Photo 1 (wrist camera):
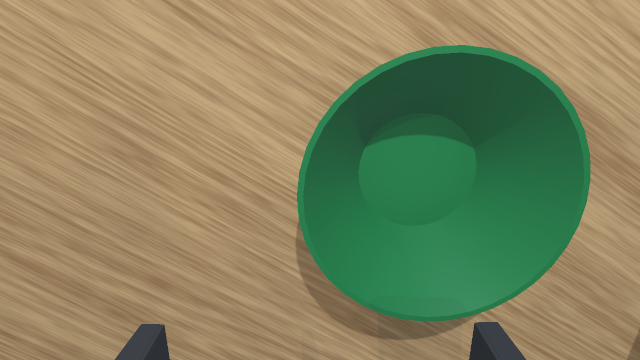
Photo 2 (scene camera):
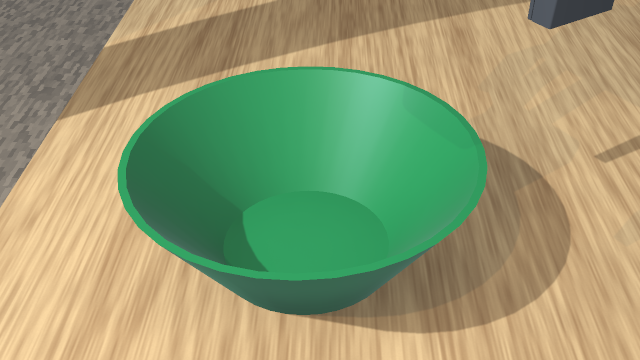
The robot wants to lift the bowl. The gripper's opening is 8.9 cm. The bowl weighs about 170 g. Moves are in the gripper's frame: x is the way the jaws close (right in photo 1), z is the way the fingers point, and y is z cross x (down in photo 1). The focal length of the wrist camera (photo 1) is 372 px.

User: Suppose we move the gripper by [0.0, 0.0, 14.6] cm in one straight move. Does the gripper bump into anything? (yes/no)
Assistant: no

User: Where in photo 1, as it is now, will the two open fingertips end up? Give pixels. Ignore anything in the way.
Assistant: [252, 191] and [385, 190]

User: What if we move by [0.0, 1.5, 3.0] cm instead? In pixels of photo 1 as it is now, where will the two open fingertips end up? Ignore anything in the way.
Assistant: [203, 327] and [435, 326]

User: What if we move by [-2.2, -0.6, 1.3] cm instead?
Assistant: [114, 309] and [389, 308]

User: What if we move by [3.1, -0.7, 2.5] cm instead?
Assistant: [281, 285] and [531, 283]

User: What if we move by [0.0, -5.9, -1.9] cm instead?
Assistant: [96, 182] and [540, 180]
